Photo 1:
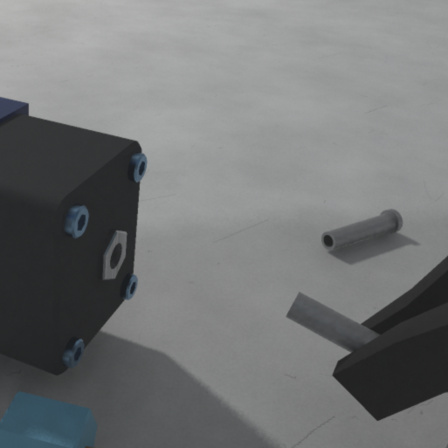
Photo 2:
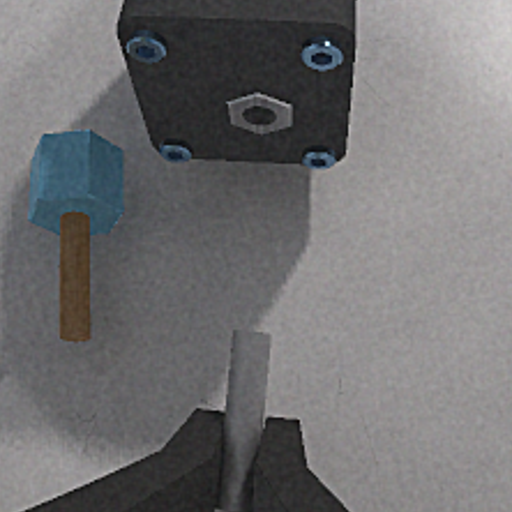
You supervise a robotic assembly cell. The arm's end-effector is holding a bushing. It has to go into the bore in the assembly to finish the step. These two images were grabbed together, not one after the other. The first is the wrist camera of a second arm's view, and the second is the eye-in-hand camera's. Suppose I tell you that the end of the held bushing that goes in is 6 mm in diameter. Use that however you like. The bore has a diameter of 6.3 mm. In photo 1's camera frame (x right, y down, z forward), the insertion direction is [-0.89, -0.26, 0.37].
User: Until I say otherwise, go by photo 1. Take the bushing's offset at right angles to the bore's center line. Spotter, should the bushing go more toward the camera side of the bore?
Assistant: Yes

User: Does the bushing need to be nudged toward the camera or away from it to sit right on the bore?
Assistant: Toward it

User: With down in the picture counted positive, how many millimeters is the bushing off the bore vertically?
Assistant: -1.1 mm

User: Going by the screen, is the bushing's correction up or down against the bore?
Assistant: The correction is down on the screen.

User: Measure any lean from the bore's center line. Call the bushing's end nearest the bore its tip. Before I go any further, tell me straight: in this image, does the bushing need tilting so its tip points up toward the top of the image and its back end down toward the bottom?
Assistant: No

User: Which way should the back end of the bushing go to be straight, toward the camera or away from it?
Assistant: Toward the camera, by 5.3°.

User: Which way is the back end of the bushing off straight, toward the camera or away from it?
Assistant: Away from the camera, by 5.3°.
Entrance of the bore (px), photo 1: (116, 256)
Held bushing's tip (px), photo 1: (292, 304)
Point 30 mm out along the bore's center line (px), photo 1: (242, 294)
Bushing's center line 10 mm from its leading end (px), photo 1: (337, 328)
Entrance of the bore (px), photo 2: (259, 116)
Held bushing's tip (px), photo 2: (252, 332)
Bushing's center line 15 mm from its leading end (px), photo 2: (243, 427)
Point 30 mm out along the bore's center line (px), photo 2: (244, 271)
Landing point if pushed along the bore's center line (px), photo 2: (270, 116)
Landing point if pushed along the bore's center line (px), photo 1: (119, 252)
